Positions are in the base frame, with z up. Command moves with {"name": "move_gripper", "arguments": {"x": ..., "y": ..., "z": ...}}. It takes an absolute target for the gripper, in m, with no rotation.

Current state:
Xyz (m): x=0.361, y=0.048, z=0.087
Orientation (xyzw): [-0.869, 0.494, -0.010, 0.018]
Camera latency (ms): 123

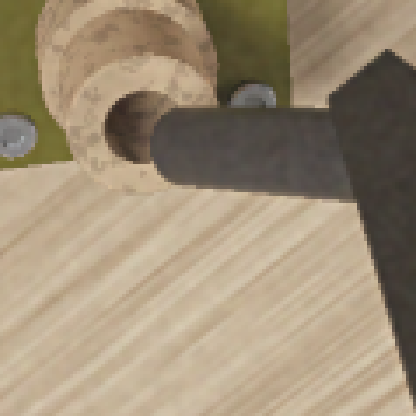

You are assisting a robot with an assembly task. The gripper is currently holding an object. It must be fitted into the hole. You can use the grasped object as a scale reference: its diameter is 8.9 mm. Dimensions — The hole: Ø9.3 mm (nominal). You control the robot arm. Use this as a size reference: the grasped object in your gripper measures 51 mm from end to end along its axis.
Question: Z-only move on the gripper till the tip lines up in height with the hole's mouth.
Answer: {"name": "move_gripper", "arguments": {"x": 0.361, "y": 0.048, "z": 0.082}}
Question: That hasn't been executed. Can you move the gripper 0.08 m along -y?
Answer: {"name": "move_gripper", "arguments": {"x": 0.361, "y": -0.032, "z": 0.087}}
